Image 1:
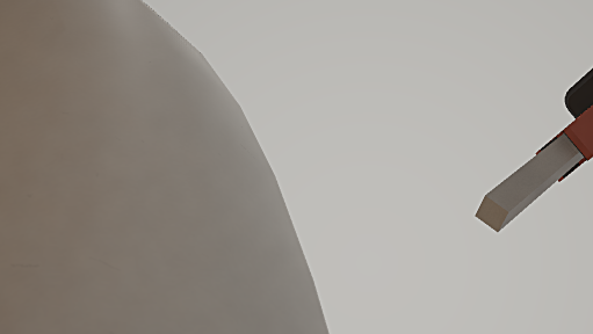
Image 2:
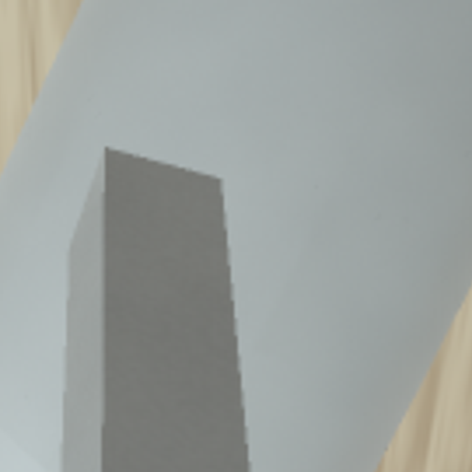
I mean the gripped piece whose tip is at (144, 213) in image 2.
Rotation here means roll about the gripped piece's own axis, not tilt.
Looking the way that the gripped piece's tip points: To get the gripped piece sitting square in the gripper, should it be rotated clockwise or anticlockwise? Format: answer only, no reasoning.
Anticlockwise
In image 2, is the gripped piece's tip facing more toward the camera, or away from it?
Away
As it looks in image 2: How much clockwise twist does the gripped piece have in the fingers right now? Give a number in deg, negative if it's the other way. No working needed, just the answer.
19
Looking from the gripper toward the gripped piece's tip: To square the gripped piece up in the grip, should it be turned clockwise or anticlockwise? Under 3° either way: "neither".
Anticlockwise
